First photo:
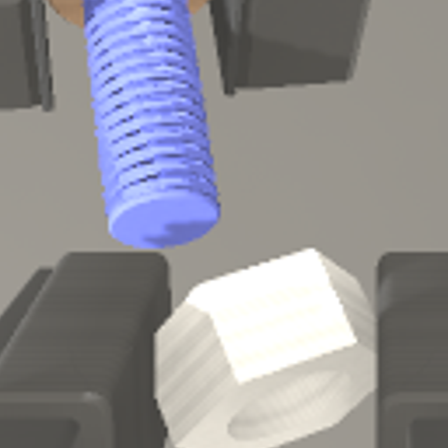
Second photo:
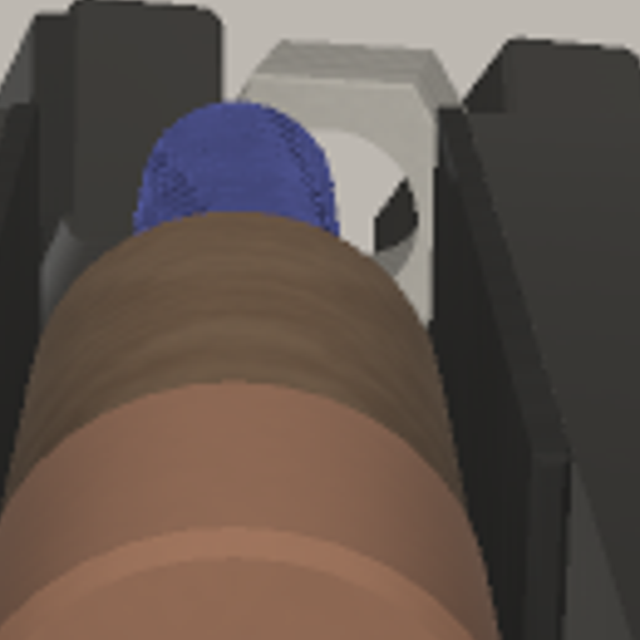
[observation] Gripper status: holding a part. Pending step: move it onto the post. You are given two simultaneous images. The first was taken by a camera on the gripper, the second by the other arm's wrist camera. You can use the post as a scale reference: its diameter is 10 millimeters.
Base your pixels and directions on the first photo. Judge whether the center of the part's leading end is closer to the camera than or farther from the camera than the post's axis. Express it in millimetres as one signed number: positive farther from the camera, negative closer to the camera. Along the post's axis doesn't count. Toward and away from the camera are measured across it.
-5.2
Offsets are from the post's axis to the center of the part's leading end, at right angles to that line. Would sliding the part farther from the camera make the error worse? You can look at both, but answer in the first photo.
No
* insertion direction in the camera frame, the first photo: [-0.19, -0.85, 0.49]
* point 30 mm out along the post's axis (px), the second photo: (238, 33)
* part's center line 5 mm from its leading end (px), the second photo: (343, 190)
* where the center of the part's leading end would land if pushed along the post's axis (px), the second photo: (336, 294)
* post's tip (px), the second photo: (236, 189)
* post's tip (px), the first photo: (165, 223)
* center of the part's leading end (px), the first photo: (249, 312)
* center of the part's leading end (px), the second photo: (328, 216)
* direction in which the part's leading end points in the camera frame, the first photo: [-0.40, -0.80, 0.45]
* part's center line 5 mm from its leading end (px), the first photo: (272, 366)
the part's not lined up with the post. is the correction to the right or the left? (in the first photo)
to the left
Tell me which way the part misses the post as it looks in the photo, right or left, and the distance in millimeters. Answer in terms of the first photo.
Right, 5.8 millimeters
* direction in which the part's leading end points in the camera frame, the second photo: [-0.22, 0.22, -0.95]
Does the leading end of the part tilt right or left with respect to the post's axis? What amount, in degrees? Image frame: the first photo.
12.7 degrees left
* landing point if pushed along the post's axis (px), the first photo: (228, 184)
